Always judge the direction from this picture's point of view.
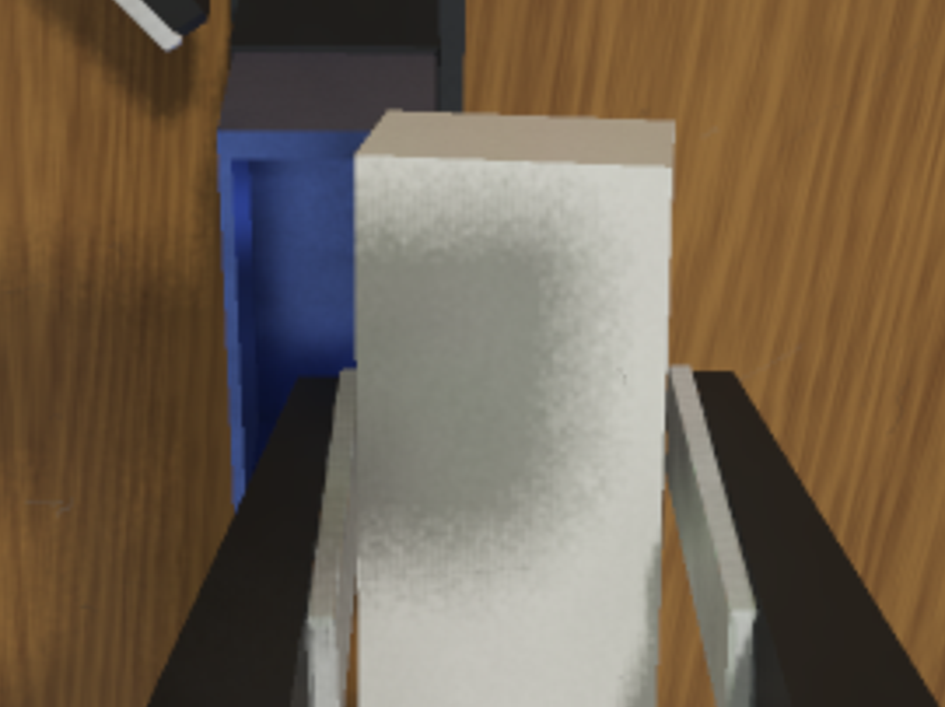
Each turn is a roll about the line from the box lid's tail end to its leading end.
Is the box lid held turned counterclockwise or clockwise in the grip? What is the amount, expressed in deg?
clockwise, 1°
